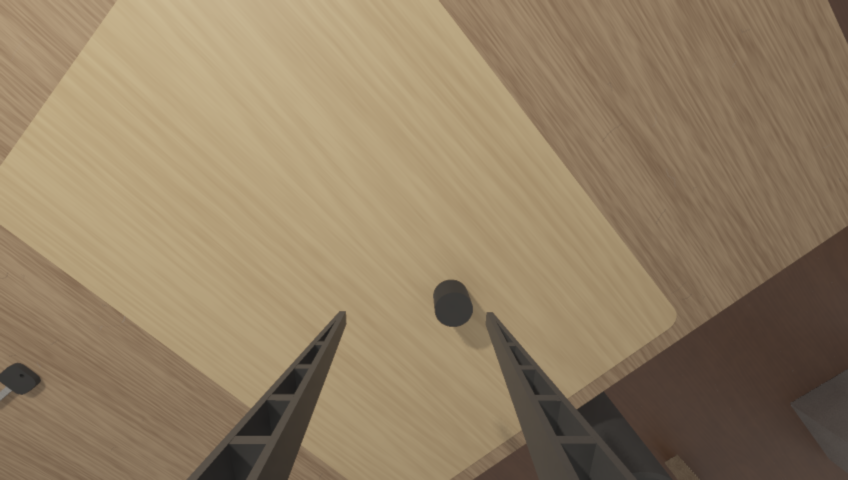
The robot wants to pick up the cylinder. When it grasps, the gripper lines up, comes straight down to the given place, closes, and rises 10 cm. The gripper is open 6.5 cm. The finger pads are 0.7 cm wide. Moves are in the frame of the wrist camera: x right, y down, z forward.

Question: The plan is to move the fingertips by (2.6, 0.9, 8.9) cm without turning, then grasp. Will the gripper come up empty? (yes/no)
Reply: no

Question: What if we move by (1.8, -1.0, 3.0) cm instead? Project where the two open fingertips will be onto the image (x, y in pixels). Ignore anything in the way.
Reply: (391, 286) and (506, 287)

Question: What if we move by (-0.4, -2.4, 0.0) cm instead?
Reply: (337, 265) and (477, 267)

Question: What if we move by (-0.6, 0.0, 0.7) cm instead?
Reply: (337, 313) and (469, 314)

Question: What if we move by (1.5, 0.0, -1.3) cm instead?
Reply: (375, 325) and (528, 326)

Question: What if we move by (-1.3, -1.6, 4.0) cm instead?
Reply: (341, 273) and (450, 275)

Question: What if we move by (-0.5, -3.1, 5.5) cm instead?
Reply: (360, 246) and (461, 248)

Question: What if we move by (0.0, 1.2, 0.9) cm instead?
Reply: (351, 337) and (482, 338)

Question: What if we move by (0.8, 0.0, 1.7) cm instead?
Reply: (369, 309) and (494, 310)
